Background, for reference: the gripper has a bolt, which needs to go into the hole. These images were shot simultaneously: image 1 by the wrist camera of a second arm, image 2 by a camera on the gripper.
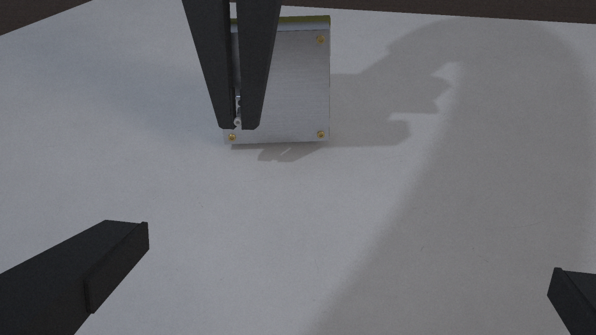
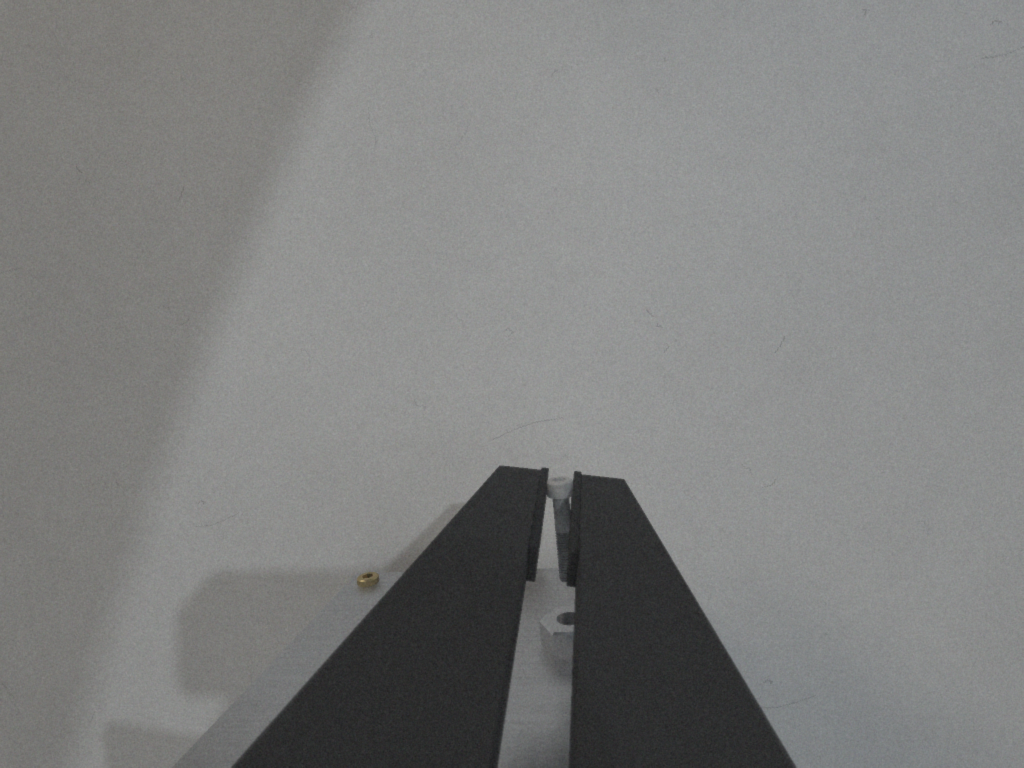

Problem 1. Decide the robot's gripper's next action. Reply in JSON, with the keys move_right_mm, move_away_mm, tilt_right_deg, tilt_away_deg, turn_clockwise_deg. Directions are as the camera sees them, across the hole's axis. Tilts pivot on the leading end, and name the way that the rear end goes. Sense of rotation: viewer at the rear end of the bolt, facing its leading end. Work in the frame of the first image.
{"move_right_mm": 0.1, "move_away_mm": -0.5, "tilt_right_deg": 0, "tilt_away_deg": 0, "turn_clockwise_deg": 0}

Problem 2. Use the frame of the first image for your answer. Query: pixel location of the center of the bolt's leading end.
(240, 108)

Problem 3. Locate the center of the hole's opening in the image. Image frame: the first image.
(241, 103)

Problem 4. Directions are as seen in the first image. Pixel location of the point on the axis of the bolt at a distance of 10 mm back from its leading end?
(238, 116)

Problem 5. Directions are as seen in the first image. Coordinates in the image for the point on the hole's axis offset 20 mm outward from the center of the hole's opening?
(238, 118)

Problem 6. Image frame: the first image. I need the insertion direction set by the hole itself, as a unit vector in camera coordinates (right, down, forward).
[-0.02, -0.55, 0.84]

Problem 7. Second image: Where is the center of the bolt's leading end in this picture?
(567, 579)

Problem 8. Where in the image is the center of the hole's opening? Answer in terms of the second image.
(569, 618)

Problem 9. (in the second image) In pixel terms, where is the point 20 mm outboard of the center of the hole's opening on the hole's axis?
(560, 507)

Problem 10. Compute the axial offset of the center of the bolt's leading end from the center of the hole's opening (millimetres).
6.9

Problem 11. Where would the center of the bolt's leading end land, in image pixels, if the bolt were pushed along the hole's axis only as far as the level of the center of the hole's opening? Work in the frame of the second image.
(570, 617)

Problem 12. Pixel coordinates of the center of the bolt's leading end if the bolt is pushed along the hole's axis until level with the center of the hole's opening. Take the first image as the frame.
(241, 103)
